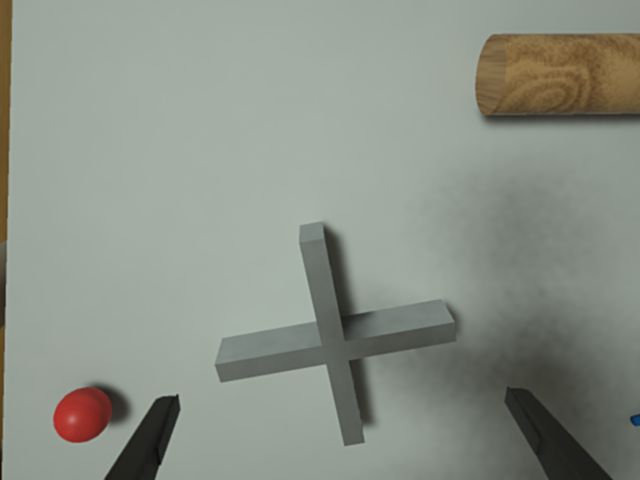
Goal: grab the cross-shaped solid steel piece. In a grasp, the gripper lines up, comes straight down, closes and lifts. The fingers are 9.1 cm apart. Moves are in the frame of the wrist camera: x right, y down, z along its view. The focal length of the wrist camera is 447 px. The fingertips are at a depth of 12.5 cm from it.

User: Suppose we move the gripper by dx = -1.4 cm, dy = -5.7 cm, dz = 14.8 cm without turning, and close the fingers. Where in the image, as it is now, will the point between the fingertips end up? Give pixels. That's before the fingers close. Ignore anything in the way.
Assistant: (308, 219)

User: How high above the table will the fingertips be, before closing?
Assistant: 0.9 cm

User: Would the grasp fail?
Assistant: Yes.
